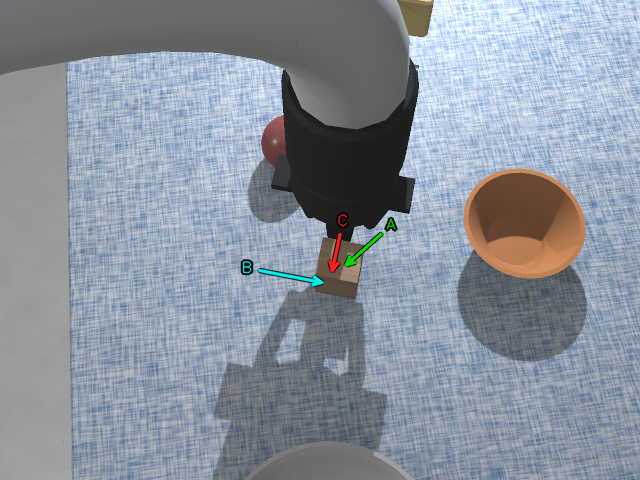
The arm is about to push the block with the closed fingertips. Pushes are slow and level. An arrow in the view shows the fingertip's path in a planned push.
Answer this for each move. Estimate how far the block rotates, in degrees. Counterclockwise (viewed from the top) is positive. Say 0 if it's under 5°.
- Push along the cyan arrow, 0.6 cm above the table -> 24
